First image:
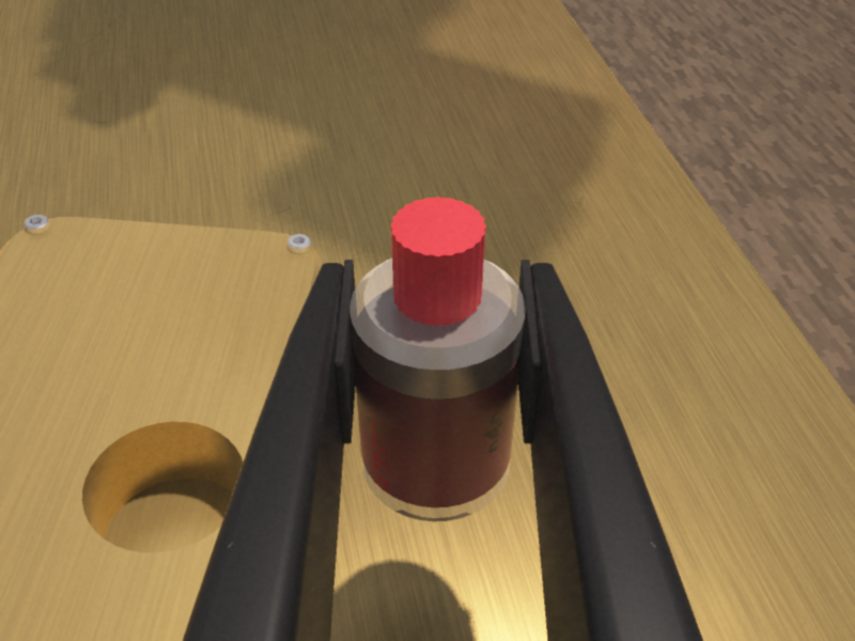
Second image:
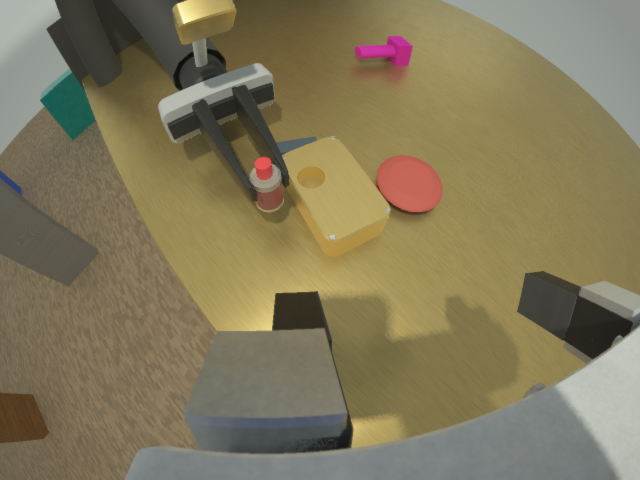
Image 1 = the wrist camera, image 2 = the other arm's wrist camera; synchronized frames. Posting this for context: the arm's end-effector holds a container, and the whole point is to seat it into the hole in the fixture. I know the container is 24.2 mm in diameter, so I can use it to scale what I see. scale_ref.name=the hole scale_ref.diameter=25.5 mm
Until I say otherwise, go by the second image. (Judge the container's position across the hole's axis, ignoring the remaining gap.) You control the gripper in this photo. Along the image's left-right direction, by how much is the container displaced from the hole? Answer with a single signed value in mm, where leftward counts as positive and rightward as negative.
+39.4 mm
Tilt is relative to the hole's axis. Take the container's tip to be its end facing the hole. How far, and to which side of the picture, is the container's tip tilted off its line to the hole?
3° to the left
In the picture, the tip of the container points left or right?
left
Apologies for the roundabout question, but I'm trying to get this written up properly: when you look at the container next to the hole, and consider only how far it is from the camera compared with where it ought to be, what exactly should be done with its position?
Move it farther from the camera
